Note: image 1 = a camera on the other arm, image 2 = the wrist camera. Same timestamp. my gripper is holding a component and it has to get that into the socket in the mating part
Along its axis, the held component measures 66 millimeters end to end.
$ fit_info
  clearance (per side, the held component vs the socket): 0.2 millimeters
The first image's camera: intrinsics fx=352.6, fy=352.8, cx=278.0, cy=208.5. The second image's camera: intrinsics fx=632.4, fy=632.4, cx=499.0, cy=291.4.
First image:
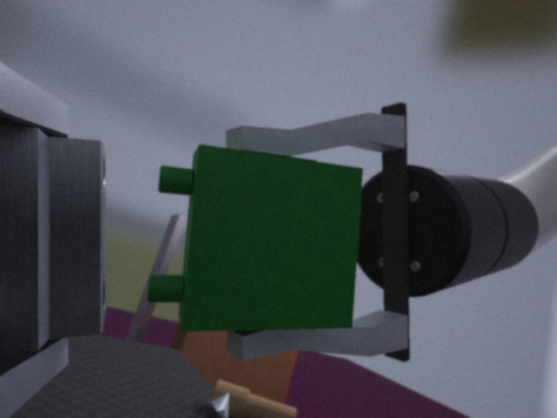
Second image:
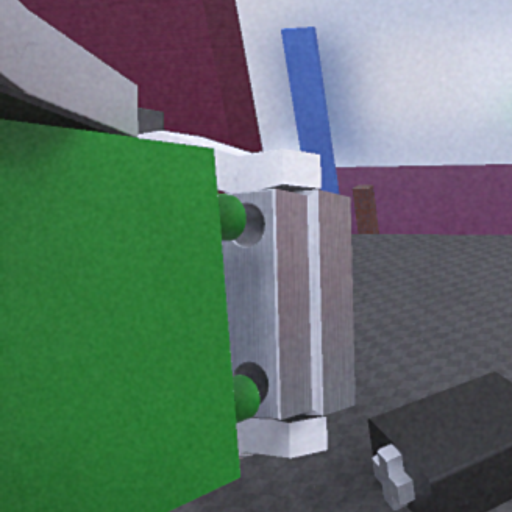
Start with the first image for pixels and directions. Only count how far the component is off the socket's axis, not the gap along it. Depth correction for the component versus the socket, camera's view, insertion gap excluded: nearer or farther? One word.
nearer
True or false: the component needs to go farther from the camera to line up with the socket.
False
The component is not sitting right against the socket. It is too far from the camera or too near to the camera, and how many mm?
Too far from the camera, by 8.8 mm.
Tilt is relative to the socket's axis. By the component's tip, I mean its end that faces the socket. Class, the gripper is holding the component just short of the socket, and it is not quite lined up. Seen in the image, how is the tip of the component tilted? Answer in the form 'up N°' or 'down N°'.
up 5°
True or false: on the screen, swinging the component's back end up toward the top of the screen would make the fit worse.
False
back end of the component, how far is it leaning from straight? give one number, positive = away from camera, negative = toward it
-4°
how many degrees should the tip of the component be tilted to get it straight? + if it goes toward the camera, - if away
+4°
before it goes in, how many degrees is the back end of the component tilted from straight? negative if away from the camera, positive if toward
+4°
